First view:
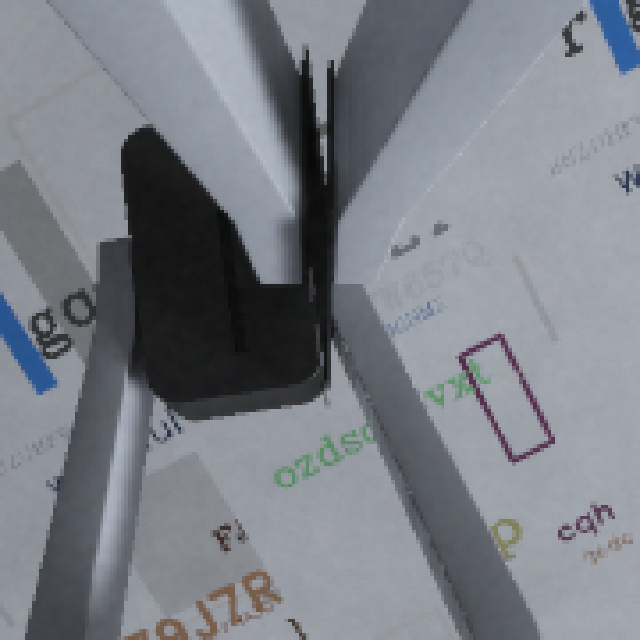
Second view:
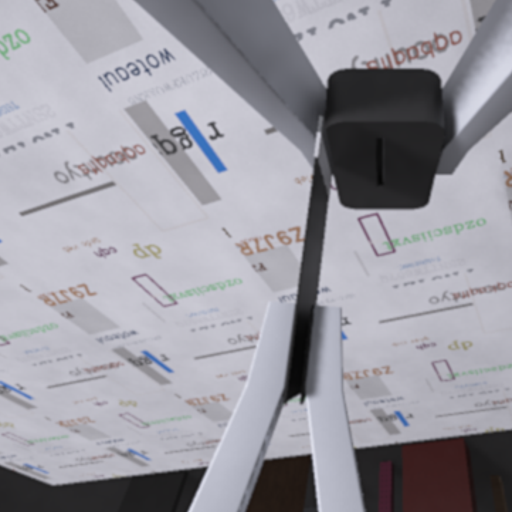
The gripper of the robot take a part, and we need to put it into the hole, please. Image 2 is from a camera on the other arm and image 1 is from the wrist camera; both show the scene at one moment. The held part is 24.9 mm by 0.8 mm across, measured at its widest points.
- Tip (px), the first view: [318, 336]
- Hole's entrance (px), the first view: [230, 278]
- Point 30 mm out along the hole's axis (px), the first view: [200, 209]
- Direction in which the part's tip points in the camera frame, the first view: [0.00, 0.28, 0.96]
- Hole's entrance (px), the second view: [380, 165]
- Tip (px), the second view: [327, 143]
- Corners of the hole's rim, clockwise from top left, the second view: [376, 138], [383, 138], [383, 186], [377, 186]
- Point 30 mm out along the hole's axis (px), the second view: [379, 267]
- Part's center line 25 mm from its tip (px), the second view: [315, 238]
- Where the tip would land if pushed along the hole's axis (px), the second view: [327, 138]
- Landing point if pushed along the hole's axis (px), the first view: [319, 338]

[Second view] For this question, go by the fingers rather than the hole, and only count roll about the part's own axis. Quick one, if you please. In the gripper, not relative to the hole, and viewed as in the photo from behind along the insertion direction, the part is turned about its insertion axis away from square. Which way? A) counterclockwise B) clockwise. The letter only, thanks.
A

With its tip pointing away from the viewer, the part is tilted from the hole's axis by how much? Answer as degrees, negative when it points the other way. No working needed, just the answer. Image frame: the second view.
-5.5

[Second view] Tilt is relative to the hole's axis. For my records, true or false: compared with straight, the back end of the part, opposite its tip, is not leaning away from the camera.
False

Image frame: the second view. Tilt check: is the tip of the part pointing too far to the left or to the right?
right

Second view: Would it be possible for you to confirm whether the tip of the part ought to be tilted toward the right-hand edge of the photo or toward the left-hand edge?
It ought to be tilted toward the left-hand edge.

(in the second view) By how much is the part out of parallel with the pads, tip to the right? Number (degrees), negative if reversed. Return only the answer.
0.0

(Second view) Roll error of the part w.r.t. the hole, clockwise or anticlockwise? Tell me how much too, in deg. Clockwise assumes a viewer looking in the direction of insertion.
1.5° clockwise

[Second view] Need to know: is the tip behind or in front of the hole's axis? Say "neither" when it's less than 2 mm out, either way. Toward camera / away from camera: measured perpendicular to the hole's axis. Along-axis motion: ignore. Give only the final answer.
In front

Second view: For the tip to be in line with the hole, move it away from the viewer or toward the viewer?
Away

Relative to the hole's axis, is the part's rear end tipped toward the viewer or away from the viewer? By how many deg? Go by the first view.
4.3° away

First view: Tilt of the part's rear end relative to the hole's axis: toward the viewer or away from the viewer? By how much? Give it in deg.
4.3° away
